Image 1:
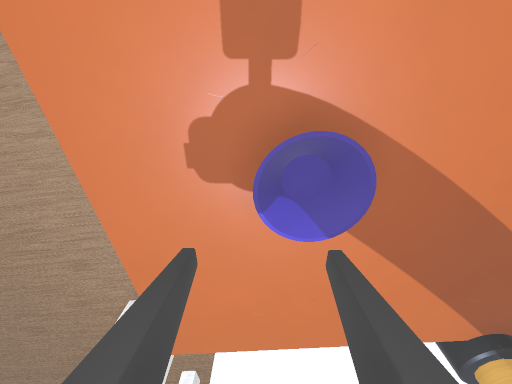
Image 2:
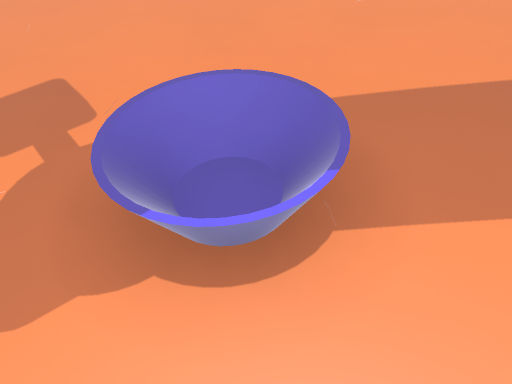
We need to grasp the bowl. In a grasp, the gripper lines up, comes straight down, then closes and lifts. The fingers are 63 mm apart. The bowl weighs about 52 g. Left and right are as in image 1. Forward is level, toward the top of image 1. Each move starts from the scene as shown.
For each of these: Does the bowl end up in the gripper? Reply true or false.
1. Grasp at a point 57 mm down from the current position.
false
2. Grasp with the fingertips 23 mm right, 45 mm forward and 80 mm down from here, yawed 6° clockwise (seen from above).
false
